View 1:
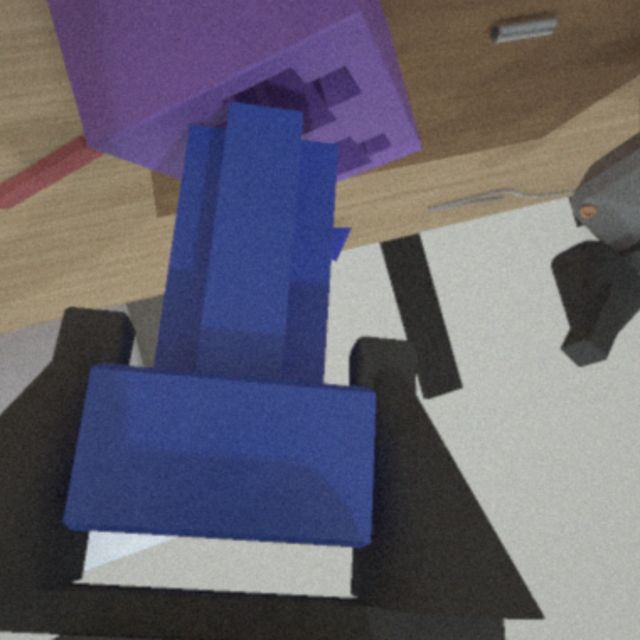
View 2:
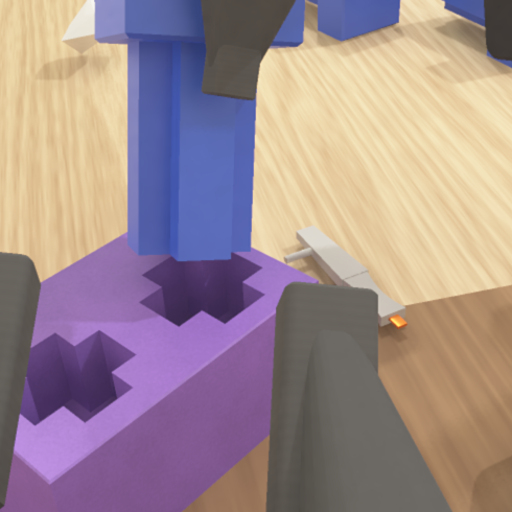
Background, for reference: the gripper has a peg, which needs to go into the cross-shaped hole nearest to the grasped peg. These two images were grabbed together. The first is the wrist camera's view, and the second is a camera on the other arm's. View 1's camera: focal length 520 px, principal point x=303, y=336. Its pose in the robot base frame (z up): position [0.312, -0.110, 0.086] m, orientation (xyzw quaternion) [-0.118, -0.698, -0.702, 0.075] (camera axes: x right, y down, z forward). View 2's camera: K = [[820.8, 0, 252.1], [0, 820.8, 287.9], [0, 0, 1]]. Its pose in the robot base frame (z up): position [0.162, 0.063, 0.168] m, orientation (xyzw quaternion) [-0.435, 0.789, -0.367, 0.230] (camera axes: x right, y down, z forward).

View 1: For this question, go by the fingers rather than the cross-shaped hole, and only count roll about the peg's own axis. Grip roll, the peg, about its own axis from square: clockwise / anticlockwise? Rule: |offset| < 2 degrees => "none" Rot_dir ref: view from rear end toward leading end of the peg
none
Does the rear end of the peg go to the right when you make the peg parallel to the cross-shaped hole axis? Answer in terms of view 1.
Yes
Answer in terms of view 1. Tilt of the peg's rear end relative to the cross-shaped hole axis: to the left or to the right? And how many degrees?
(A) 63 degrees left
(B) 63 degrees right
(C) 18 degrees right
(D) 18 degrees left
D
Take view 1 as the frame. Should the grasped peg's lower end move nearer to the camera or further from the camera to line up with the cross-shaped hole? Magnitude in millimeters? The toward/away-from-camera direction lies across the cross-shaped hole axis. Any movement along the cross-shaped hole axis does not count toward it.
Further, 0.4 mm
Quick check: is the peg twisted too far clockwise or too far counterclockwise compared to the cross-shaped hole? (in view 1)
clockwise
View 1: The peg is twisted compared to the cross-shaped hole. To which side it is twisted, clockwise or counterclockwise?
Clockwise
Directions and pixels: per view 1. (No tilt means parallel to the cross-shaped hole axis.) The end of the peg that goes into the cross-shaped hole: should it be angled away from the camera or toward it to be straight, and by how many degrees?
Toward the camera, 17°
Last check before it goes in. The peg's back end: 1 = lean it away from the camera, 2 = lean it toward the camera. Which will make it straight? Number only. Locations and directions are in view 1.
1
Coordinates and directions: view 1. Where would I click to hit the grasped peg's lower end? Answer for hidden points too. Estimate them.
x=263, y=154
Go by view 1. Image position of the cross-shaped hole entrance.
x=285, y=111
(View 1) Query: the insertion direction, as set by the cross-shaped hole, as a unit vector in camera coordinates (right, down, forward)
[-0.27, -0.96, 0.00]
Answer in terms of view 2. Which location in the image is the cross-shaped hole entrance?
x=202, y=284
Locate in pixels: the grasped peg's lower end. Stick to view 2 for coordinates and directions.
x=188, y=248
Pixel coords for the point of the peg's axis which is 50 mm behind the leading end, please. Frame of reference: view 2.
x=192, y=40
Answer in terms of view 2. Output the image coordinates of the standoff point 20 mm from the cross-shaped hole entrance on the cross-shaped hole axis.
x=195, y=218
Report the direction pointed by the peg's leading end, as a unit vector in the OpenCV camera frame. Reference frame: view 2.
[-0.04, 0.97, 0.25]
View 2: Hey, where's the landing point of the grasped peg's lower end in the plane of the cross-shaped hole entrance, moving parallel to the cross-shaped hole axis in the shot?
x=191, y=270
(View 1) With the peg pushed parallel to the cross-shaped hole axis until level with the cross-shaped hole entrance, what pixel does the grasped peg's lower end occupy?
x=254, y=120
